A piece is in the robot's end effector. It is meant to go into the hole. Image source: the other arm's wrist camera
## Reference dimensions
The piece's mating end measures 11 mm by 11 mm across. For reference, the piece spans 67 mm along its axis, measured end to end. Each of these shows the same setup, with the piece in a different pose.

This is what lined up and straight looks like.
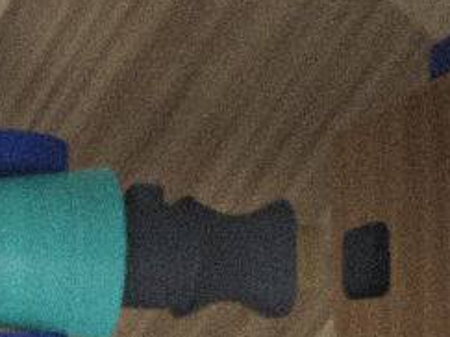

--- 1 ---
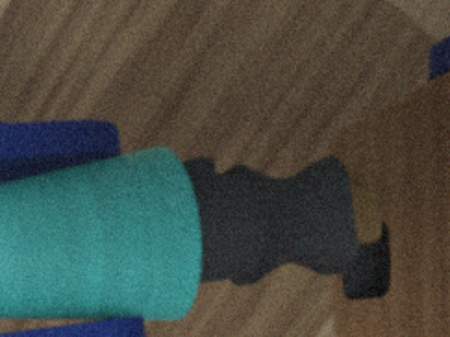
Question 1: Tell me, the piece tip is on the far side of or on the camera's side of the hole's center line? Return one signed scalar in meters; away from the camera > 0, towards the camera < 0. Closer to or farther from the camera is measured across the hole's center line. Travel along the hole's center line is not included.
0.002

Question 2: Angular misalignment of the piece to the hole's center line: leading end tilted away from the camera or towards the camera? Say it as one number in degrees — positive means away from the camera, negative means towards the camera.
3.7
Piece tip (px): (357, 213)

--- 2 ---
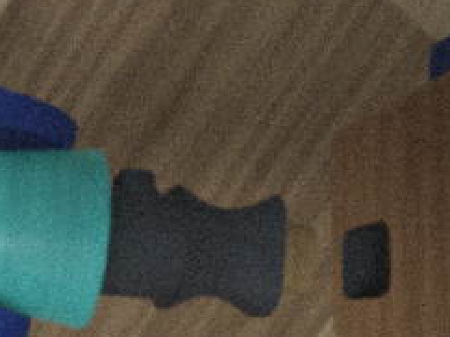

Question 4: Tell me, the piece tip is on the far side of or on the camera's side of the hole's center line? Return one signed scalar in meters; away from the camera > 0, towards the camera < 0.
-0.002

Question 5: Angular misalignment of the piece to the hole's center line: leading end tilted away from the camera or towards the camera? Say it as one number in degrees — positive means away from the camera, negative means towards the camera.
0.0
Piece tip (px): (297, 261)

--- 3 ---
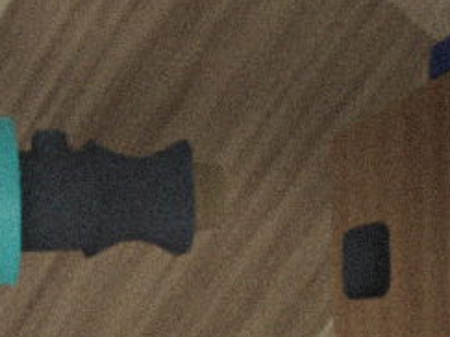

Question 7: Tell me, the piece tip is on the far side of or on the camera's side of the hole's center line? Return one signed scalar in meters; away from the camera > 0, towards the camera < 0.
0.008

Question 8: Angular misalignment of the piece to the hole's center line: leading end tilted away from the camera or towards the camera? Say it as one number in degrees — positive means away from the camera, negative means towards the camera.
0.6
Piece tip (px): (211, 198)

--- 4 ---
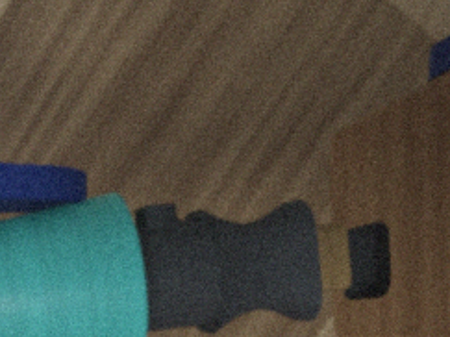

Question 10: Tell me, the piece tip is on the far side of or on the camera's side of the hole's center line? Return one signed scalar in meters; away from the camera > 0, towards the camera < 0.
-0.003

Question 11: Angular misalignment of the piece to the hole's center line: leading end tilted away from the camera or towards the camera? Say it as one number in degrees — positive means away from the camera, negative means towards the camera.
-0.6
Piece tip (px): (330, 257)

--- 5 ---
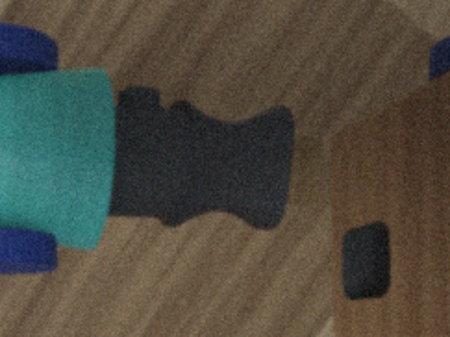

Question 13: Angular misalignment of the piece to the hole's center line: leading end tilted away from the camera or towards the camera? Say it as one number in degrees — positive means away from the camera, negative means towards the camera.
0.0
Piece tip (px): (303, 171)

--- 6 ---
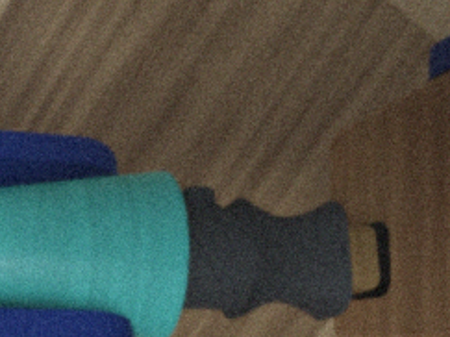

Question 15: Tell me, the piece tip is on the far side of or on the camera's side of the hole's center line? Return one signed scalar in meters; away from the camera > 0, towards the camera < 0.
0.000

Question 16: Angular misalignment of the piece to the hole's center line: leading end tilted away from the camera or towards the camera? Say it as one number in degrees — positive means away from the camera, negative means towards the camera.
0.0
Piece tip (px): (357, 262)

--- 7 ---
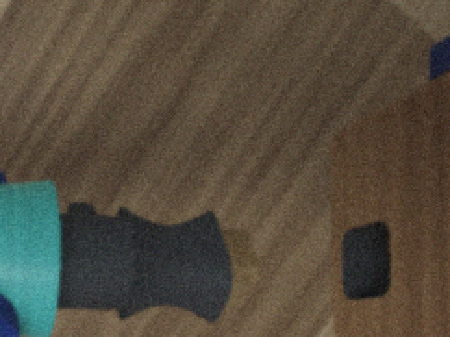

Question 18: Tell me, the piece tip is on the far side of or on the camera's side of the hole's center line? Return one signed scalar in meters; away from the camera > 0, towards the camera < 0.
0.008

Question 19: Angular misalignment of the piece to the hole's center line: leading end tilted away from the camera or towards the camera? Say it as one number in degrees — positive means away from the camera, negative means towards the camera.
-0.5
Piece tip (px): (242, 267)
